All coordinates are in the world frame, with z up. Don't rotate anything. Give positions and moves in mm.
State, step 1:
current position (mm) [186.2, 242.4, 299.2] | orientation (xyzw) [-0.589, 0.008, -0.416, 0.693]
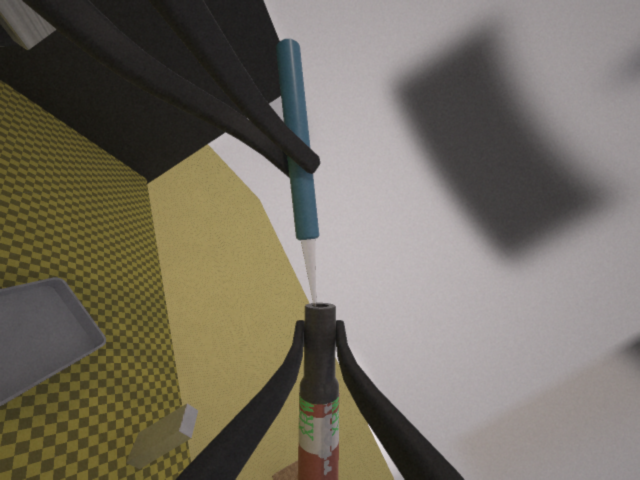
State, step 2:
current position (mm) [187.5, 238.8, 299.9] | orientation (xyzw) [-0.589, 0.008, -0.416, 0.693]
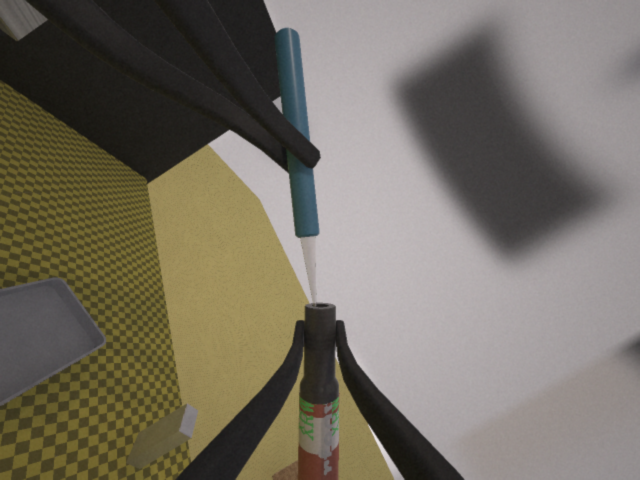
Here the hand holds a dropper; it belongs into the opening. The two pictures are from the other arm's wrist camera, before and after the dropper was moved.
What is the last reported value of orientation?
[-0.589, 0.008, -0.416, 0.693]
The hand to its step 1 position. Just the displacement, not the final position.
[-1.3, 3.6, -0.7]
